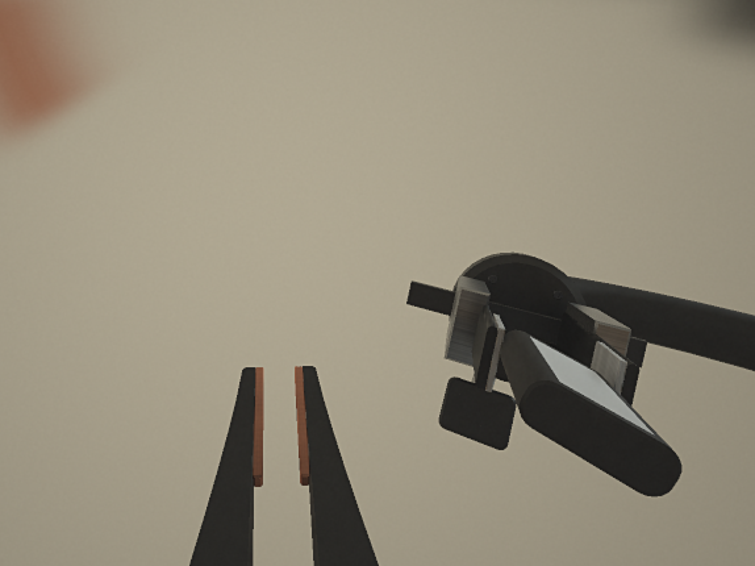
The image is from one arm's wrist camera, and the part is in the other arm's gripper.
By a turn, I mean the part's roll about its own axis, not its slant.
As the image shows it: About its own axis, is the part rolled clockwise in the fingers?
yes
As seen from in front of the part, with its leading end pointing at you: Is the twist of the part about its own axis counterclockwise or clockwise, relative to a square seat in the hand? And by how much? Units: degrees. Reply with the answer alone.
clockwise, 15 deg
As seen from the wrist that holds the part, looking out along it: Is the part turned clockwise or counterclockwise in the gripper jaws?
counterclockwise
